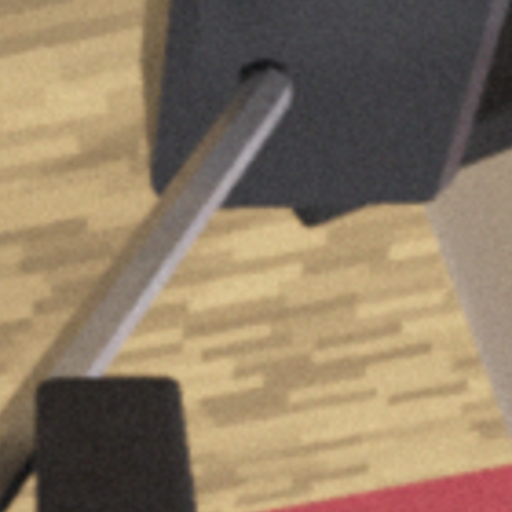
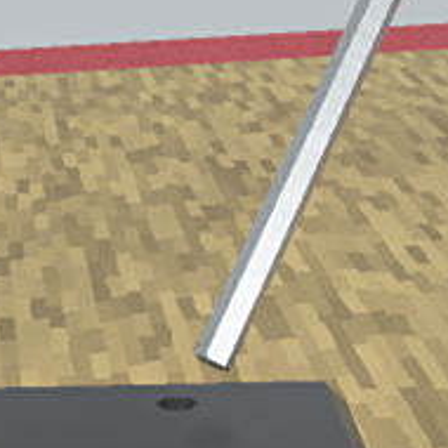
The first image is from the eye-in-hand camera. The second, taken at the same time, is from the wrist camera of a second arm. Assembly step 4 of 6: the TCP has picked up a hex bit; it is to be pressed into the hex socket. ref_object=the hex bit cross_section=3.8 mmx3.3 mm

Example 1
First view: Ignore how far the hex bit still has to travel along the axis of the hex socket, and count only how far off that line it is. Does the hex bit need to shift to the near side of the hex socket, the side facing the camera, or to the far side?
far

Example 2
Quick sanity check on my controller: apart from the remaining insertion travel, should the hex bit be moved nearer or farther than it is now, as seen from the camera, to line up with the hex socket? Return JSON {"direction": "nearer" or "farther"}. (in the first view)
{"direction": "farther"}

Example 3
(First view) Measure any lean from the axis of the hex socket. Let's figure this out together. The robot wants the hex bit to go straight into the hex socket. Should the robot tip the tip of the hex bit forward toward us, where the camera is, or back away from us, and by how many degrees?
Forward toward us, 32 degrees.

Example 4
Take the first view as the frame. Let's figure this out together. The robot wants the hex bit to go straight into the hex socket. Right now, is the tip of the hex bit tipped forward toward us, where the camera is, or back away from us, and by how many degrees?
Back away from us, 32 degrees.

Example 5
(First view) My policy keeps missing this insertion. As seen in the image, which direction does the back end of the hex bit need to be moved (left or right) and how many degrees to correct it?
Right, 19 degrees

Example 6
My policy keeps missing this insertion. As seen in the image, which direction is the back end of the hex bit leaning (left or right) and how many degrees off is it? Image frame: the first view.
Left, 19 degrees
